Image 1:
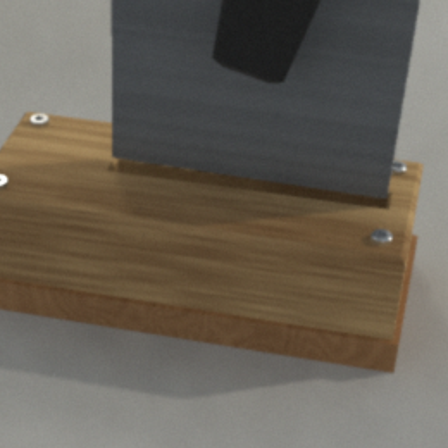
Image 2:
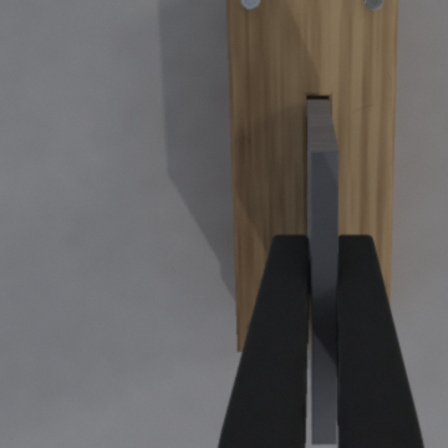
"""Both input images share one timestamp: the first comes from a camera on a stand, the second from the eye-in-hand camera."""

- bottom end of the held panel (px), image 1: (249, 172)
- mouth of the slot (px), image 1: (248, 181)
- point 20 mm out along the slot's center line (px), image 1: (252, 94)
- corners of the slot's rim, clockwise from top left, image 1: (117, 157), (388, 193), (385, 207), (111, 169)
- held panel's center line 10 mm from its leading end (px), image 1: (252, 129)
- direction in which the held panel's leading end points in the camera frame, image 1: [-0.03, 0.76, 0.65]
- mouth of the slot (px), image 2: (317, 219)
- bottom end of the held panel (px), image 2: (317, 222)
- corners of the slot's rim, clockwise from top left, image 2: (306, 95), (328, 95), (328, 332), (307, 332)
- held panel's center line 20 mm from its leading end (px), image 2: (320, 253)
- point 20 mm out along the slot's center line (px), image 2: (316, 248)
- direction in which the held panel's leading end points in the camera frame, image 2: [-0.03, -0.31, 0.95]
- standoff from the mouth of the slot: 2.1 mm
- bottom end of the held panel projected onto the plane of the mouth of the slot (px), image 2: (317, 219)
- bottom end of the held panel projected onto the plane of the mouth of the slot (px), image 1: (248, 181)
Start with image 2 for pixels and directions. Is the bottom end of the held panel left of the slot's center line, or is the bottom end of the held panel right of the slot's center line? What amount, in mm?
0.1 mm right
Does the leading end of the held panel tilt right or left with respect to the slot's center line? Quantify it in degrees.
2.1° left
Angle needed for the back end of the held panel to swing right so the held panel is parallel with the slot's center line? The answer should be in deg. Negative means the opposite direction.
-2.1
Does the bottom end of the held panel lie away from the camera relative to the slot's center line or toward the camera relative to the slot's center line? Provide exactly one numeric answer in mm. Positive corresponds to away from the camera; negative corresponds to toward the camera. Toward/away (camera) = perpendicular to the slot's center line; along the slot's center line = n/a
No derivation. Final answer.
0.1
